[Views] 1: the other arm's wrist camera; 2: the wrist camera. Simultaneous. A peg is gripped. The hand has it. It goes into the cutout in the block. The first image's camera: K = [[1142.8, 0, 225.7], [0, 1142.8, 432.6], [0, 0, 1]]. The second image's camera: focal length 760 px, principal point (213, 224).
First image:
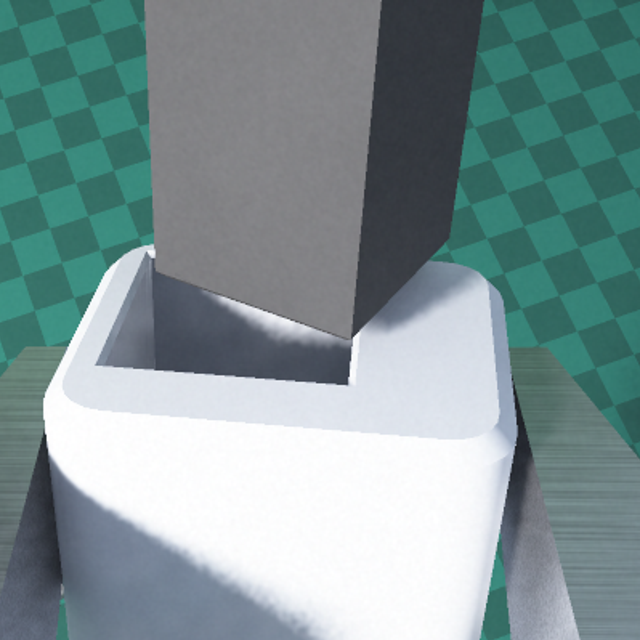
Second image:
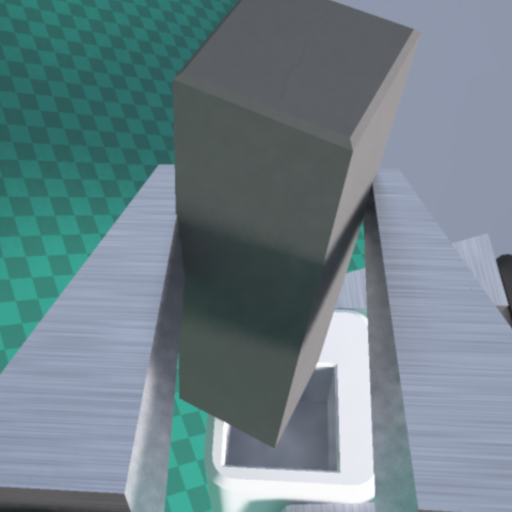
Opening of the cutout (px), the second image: (281, 413)
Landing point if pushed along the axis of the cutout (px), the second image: (250, 385)
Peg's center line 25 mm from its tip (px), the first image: (317, 44)
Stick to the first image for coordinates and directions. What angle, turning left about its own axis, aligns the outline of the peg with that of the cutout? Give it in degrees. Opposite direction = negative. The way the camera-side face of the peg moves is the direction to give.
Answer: -24
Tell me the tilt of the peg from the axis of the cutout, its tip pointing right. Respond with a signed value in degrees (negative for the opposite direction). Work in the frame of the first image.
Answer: 0
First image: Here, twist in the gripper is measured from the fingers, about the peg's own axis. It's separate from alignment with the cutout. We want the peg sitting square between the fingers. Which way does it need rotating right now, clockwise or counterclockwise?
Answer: It needs rotating counterclockwise, by 24°.
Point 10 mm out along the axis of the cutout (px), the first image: (241, 228)
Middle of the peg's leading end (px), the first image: (305, 261)
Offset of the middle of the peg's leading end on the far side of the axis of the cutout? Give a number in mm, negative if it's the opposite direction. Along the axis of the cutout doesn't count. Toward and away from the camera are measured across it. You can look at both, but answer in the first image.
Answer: 7
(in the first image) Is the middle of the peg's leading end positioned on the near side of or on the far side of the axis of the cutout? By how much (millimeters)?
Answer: Far side, 7 mm
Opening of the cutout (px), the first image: (240, 311)
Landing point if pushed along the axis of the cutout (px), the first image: (304, 283)
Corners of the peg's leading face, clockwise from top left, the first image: (167, 277), (270, 196), (437, 246), (346, 340)
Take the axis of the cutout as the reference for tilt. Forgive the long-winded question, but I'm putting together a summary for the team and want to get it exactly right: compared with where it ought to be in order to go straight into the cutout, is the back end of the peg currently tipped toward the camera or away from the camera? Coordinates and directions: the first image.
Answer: Toward
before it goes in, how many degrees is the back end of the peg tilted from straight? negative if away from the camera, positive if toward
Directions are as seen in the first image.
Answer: +4°
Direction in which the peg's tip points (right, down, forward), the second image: [-0.03, 0.59, 0.81]
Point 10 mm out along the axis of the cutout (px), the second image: (282, 395)
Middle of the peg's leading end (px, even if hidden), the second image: (250, 381)
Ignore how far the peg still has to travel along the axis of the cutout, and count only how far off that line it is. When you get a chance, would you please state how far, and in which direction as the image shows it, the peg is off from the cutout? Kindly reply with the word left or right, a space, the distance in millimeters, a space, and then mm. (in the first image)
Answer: right 7 mm
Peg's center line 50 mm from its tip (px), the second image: (268, 265)
